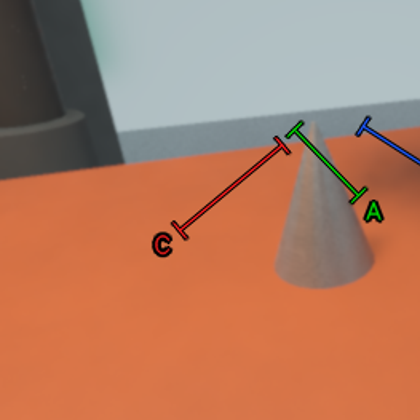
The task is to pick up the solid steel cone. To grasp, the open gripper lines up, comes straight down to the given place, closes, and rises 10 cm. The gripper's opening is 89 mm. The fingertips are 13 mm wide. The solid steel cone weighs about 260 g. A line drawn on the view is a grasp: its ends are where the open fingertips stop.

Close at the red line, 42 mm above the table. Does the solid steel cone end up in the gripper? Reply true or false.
false
